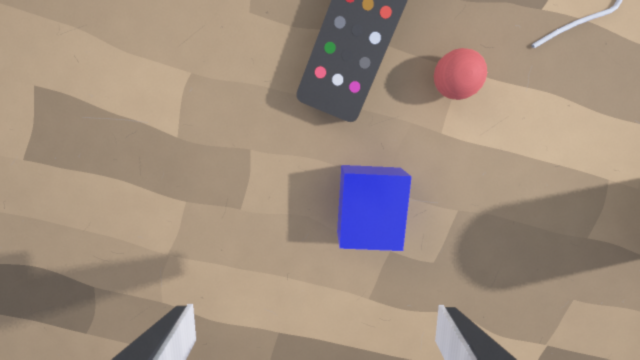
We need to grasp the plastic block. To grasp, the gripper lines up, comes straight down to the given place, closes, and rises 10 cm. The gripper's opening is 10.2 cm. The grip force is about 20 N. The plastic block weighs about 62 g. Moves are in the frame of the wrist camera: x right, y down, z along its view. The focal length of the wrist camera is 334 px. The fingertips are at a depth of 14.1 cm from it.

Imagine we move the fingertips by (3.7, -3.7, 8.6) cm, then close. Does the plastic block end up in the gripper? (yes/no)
yes

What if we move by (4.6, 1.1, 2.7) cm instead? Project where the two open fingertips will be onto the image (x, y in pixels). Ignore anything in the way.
(306, 320) and (508, 320)

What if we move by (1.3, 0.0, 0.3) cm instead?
(228, 319) and (464, 319)

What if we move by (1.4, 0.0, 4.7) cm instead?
(251, 286) and (432, 287)

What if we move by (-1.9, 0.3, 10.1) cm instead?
(221, 265) and (362, 266)
